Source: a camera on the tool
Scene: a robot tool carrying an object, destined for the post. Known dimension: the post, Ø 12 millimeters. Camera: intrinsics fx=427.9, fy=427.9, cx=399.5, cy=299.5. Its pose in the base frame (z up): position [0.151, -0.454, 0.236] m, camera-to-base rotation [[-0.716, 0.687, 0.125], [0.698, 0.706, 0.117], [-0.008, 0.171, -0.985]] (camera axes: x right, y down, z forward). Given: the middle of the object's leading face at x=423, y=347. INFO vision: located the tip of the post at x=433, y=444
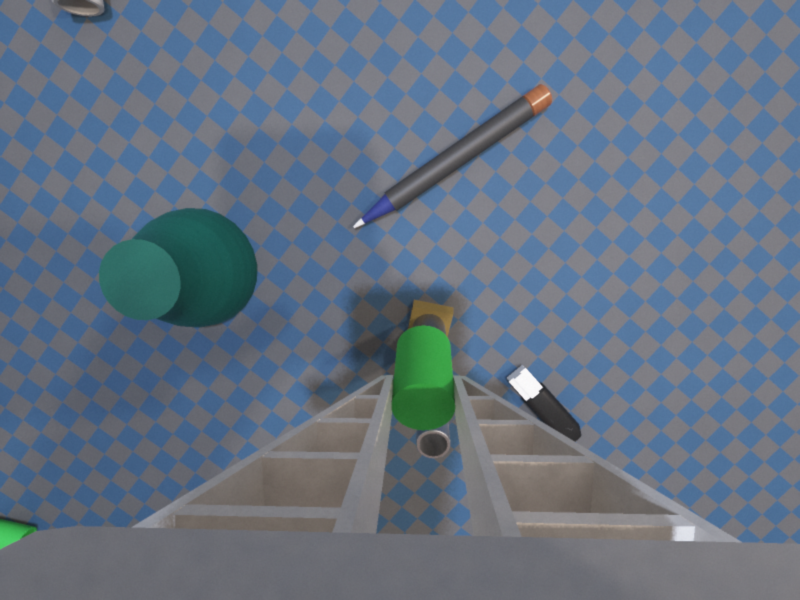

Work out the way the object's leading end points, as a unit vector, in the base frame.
[-0.28, -0.23, -0.93]

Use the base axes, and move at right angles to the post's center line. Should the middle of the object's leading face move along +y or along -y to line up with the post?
+y

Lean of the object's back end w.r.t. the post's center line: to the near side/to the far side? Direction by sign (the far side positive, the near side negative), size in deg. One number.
+10

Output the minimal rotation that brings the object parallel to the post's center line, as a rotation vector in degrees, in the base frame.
[7, -7, 0]

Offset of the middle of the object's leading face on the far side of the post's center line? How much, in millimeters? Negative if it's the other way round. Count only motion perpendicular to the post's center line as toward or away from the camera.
-43.0
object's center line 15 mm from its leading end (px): x=423, y=381
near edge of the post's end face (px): x=432, y=430
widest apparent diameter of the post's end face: 34 px
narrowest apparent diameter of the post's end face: 28 px
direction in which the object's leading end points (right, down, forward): [0.05, -0.51, 0.86]
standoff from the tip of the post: 9.4 mm
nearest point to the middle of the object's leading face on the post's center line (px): x=434, y=464
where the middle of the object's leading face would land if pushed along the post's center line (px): x=423, y=333
